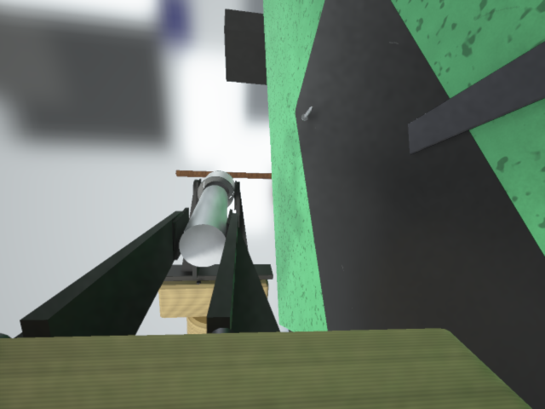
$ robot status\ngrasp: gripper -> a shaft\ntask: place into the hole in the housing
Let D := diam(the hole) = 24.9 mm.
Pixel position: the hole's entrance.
(216,194)
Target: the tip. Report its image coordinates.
(214,197)
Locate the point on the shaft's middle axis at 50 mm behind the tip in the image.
(210,214)
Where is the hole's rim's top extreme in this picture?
(215,181)
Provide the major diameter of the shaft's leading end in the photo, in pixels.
26 px
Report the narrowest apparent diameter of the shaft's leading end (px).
25 px
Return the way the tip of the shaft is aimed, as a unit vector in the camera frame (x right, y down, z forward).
[-0.17, -0.26, 0.95]
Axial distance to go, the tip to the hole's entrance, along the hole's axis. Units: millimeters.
Unclear when looking along the axis: roughly 2 to 26 mm. A look from the side would help.
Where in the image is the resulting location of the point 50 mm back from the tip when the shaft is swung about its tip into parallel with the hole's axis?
(207,214)
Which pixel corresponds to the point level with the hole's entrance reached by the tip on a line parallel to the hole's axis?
(216,194)
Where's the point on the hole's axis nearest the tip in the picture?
(214,197)
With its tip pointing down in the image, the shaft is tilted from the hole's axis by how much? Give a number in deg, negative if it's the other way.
0
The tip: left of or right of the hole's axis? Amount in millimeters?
0 mm
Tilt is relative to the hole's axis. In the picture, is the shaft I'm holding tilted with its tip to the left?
Yes
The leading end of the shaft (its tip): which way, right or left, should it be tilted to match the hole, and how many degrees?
Right, 2°
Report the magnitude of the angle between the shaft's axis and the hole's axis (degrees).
2°
